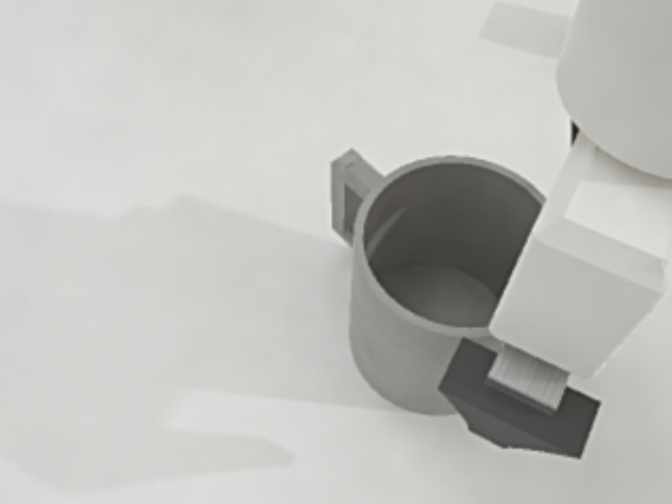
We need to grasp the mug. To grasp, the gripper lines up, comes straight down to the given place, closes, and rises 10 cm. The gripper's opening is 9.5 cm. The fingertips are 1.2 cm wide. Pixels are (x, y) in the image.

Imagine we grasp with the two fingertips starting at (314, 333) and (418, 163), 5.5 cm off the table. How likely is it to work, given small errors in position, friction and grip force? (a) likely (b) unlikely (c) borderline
a
